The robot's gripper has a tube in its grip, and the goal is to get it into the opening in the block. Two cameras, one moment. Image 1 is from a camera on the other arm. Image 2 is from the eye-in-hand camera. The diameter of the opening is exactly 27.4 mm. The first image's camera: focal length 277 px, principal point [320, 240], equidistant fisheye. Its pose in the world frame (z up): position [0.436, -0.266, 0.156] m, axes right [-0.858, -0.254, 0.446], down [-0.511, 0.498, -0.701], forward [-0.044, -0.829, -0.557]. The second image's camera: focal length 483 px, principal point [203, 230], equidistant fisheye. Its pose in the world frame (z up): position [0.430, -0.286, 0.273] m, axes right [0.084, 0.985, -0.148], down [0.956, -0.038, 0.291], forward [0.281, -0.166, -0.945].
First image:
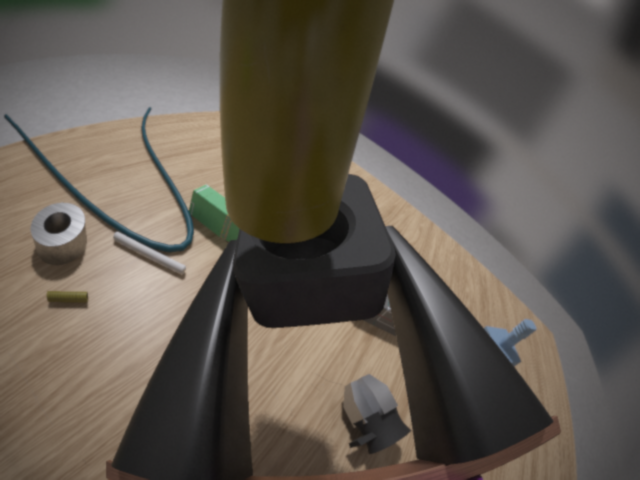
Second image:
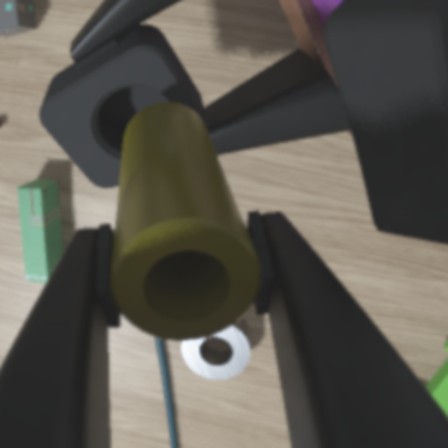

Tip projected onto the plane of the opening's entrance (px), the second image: [164, 121]
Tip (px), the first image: [282, 199]
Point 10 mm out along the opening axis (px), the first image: [299, 192]
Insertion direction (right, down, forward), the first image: [0.05, 0.74, 0.67]
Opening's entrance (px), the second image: [136, 124]
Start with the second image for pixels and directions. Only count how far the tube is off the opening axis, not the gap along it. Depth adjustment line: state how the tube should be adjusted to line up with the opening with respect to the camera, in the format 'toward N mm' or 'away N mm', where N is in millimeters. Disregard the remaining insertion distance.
away 1.1 mm
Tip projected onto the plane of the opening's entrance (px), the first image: [289, 243]
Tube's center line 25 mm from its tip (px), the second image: [170, 172]
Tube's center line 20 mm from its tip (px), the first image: [290, 123]
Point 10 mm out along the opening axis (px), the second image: [135, 140]
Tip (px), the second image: [166, 142]
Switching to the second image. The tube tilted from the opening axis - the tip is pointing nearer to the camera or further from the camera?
Further
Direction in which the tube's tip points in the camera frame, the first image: [-0.16, 0.66, 0.73]
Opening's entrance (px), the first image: [302, 221]
